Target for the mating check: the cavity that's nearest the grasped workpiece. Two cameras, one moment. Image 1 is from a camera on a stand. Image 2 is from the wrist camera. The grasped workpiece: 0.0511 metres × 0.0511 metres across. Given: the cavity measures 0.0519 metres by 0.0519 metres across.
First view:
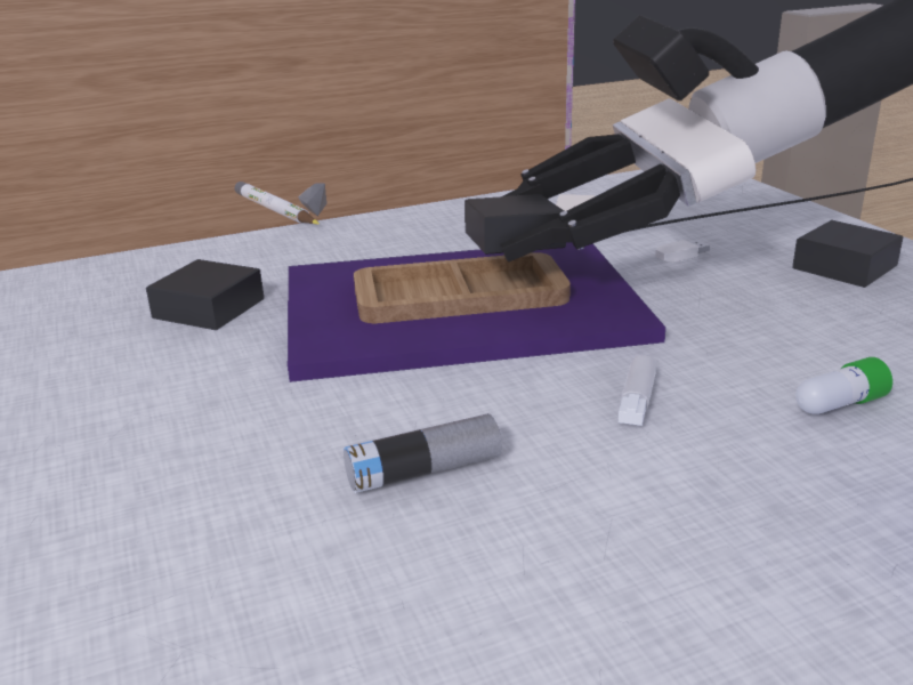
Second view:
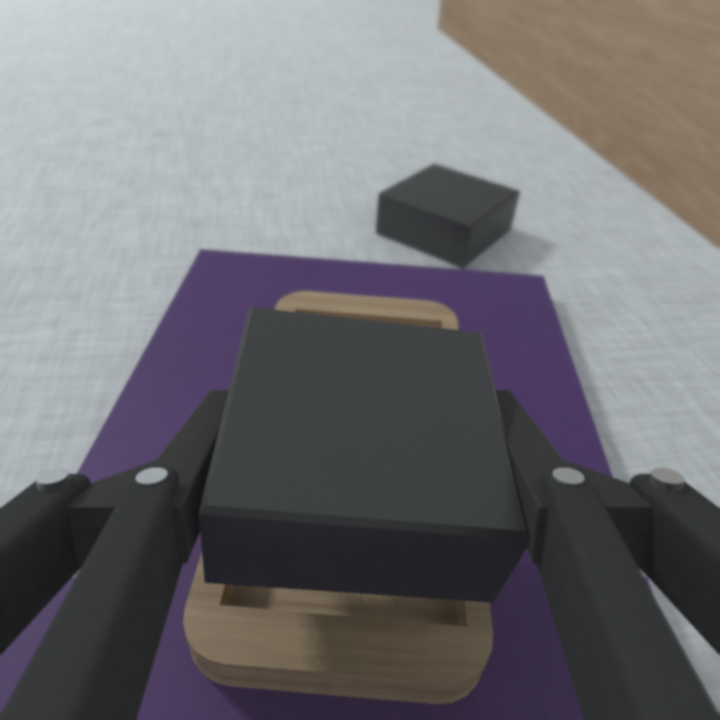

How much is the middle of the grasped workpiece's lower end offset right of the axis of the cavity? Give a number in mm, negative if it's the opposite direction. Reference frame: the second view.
-0.3
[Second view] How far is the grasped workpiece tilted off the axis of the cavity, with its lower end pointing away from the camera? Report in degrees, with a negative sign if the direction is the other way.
1
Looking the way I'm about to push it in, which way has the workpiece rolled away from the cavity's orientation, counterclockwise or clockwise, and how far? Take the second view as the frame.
Counterclockwise, 3°.
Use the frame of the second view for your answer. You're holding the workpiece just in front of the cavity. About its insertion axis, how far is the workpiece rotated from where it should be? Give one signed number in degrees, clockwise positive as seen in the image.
-3°
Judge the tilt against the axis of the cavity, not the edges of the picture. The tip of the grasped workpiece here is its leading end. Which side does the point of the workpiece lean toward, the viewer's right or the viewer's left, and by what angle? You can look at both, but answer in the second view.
The viewer's left, 5°
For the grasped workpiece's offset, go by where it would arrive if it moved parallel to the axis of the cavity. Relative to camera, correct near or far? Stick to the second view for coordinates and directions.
Far
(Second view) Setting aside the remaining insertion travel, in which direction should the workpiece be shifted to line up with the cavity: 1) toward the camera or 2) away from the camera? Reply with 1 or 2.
2
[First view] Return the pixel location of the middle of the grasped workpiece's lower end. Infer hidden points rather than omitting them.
(513, 240)
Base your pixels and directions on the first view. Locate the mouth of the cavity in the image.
(503, 273)
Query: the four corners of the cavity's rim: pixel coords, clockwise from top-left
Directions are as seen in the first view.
(456, 262), (533, 255), (553, 285), (470, 293)
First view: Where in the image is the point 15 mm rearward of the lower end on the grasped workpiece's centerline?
(513, 217)
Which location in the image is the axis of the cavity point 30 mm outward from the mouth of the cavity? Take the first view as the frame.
(502, 229)
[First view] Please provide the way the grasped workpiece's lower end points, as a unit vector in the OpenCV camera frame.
[0.02, 0.93, 0.37]
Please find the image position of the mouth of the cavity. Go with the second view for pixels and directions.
(351, 511)
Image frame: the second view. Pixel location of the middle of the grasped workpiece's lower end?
(353, 477)
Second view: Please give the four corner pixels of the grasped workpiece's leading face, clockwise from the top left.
(251, 384), (453, 404), (485, 599), (211, 580)
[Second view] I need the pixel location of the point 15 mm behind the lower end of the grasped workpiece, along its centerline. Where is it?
(362, 430)
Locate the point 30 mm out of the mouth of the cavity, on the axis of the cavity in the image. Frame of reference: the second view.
(358, 426)
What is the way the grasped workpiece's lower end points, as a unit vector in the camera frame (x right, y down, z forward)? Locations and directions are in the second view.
[-0.14, 0.74, 0.66]
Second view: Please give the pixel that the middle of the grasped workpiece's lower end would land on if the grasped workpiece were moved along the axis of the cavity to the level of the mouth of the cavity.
(348, 536)
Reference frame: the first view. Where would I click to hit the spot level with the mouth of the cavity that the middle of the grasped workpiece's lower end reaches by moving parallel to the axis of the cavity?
(513, 272)
